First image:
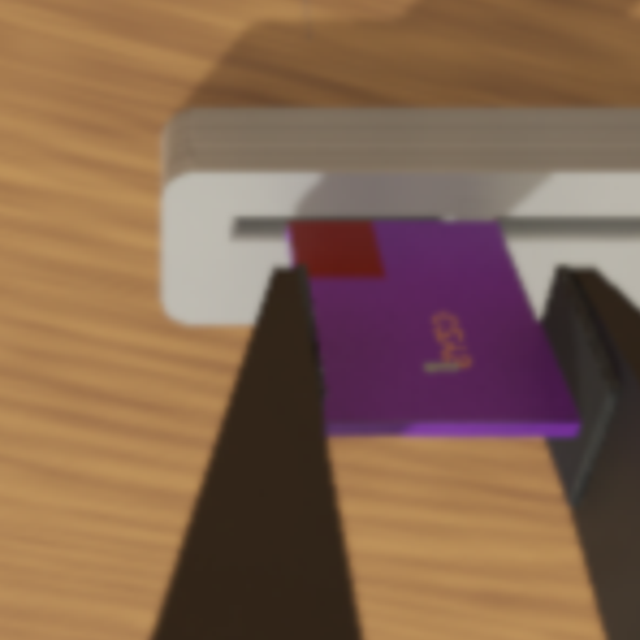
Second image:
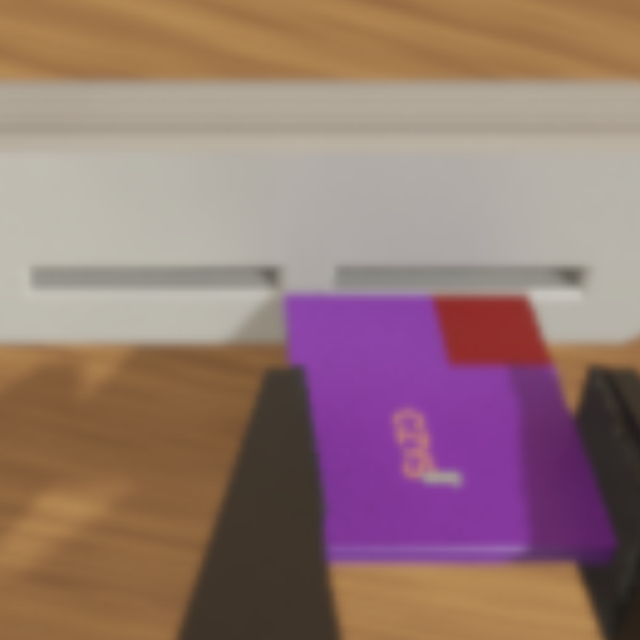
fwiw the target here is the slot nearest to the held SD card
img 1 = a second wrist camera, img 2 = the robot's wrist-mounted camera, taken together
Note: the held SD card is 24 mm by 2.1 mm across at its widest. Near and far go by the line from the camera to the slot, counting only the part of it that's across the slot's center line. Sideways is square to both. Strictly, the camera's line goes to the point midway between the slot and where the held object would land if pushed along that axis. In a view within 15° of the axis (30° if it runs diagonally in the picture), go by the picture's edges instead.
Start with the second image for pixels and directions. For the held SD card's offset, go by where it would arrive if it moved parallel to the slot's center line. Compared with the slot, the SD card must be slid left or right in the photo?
Right

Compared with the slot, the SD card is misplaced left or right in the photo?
Left
